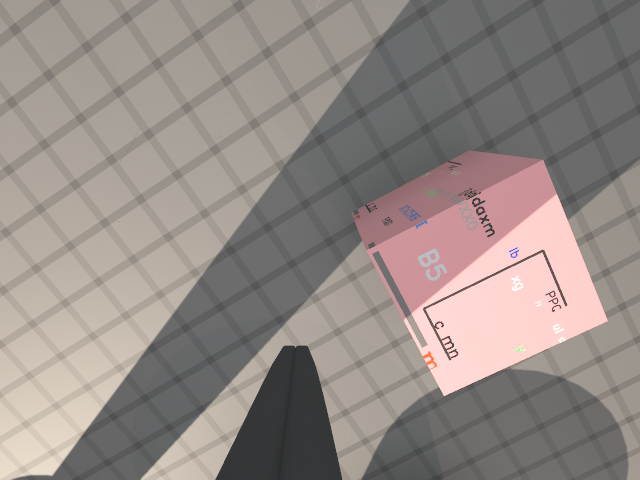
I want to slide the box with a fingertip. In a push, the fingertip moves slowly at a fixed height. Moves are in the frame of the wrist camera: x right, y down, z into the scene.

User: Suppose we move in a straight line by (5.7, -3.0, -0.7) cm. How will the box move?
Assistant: It slides along with almost no turn.

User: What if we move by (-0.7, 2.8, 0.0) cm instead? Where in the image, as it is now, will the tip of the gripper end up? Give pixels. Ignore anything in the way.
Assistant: (280, 418)

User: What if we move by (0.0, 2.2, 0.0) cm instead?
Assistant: (295, 405)

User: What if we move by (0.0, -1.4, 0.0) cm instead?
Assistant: (295, 324)

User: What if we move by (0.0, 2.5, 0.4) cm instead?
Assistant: (296, 410)

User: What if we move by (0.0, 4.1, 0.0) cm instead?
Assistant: (295, 449)

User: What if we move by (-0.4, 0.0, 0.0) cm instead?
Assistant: (286, 356)
